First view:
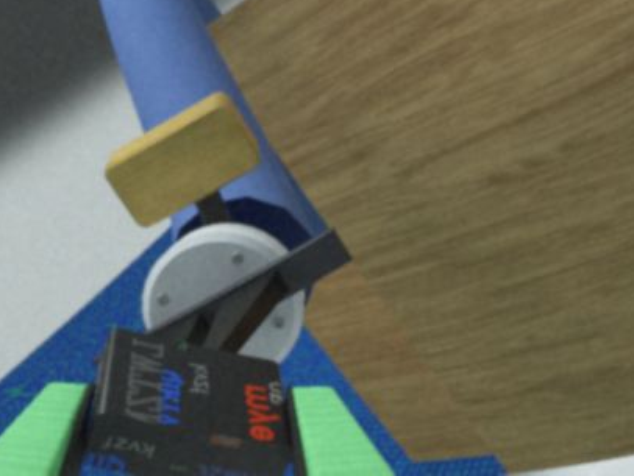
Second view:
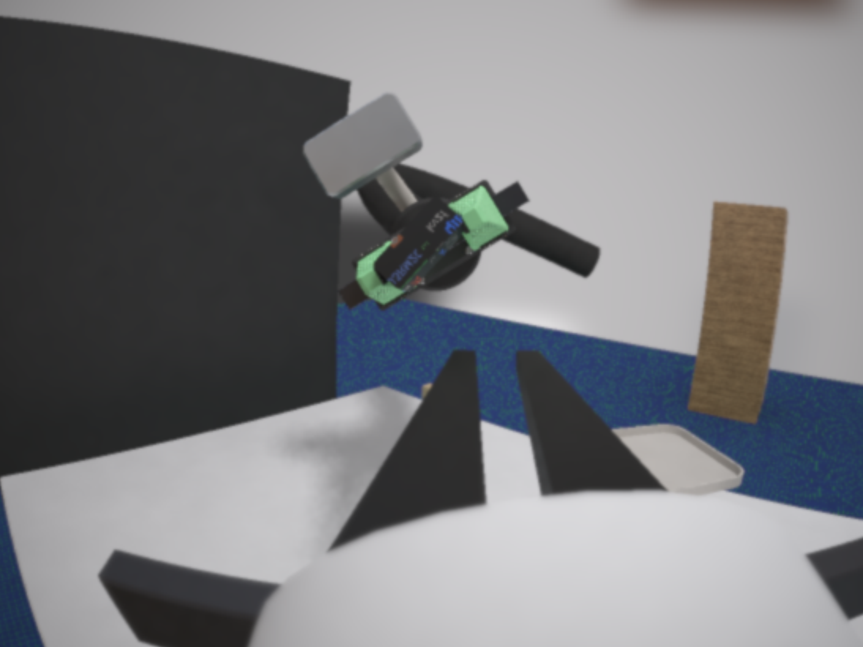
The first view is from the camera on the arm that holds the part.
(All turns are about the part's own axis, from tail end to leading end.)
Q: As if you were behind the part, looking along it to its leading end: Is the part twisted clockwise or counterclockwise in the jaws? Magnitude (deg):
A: 17° clockwise
